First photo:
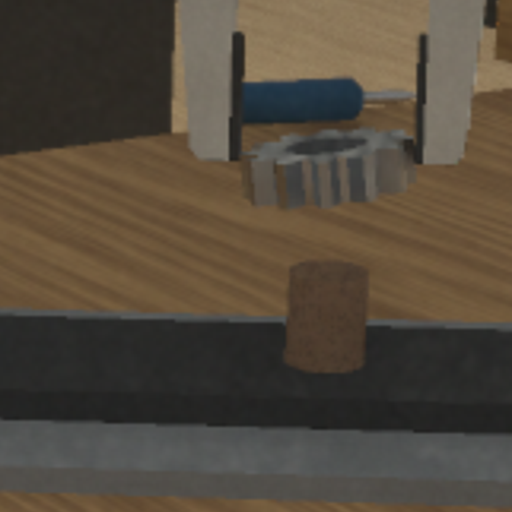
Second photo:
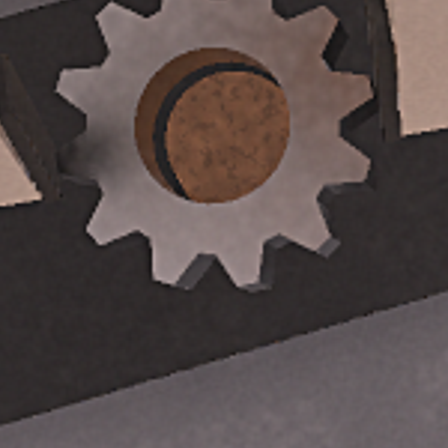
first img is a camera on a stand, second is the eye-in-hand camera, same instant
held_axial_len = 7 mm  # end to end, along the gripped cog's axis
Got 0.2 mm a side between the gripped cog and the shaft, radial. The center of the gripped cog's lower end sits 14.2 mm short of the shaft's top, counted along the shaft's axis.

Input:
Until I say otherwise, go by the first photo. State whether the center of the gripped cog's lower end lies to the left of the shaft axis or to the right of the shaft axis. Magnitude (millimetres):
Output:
0.6 mm left

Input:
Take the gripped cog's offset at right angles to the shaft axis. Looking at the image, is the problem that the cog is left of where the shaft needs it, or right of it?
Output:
It's left of it.

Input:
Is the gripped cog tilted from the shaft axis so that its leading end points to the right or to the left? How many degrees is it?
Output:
8° right

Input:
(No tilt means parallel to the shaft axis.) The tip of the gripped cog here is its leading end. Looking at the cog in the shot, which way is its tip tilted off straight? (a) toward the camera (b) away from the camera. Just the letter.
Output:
a

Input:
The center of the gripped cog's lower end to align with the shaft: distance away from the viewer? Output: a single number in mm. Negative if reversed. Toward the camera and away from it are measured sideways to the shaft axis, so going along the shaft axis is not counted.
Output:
1.4

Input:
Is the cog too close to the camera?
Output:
Yes.
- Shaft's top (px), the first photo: [329, 271]
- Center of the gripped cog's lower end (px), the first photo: [330, 190]
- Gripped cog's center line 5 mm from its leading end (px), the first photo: [327, 160]
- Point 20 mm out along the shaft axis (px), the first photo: [335, 154]
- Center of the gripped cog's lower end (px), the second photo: [227, 136]
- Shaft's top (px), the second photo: [234, 139]
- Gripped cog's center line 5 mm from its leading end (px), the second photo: [217, 129]
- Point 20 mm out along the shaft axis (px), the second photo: [228, 112]
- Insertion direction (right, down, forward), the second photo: [-0.06, 0.07, 1.00]
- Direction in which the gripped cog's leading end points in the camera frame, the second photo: [0.09, 0.09, 0.99]
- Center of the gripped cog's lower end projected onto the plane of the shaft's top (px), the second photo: [231, 154]
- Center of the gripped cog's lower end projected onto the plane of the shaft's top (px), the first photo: [325, 273]

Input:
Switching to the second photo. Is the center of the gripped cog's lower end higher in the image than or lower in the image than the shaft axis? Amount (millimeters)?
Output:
1.5 mm lower

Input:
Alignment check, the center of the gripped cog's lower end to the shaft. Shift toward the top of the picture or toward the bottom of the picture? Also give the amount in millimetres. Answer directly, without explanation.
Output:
1.5 mm up
